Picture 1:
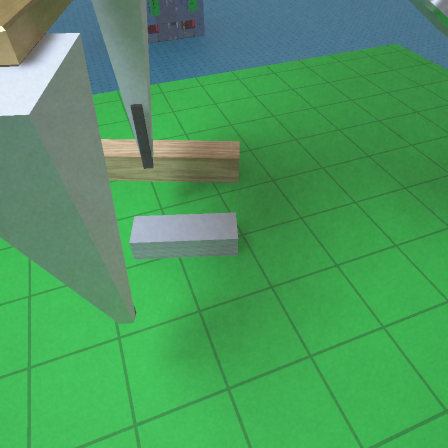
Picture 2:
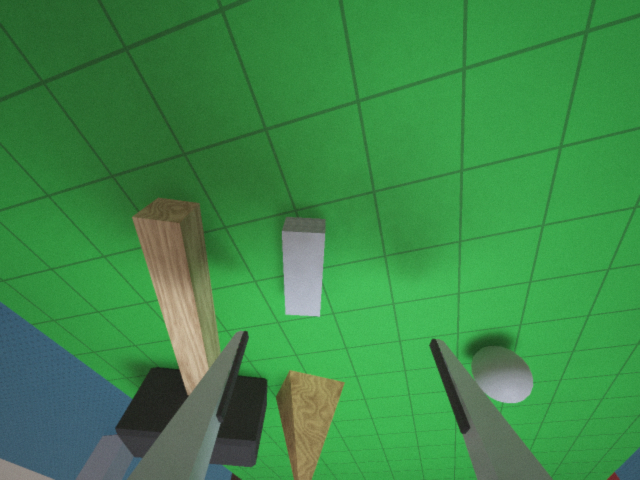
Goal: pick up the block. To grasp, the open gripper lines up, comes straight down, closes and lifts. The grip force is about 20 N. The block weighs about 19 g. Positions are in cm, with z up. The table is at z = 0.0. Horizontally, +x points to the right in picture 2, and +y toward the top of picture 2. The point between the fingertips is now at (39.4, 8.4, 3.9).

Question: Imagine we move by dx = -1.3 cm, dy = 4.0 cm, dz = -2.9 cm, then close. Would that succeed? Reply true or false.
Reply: true

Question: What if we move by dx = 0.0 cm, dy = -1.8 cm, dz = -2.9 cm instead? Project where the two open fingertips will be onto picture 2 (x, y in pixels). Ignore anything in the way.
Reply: (264, 314) and (409, 320)

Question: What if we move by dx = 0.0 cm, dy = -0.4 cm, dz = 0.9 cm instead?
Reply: (245, 353) and (434, 361)
